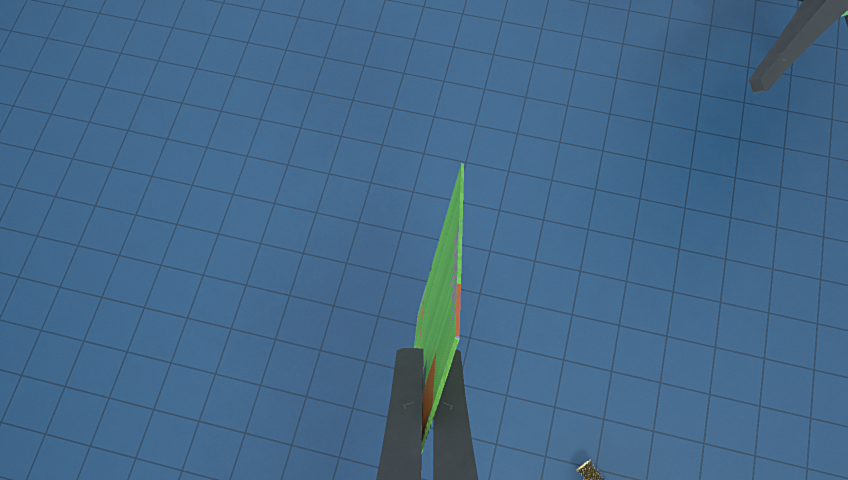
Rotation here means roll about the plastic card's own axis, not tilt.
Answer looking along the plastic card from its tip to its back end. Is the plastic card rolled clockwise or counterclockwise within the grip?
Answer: Counterclockwise

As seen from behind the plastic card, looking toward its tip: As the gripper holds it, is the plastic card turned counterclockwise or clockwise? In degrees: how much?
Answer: 13.4° clockwise

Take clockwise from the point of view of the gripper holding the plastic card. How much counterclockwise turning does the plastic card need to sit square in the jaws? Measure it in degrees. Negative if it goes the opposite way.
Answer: 13.4

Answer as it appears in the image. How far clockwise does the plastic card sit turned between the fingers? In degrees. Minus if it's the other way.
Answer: 13.4
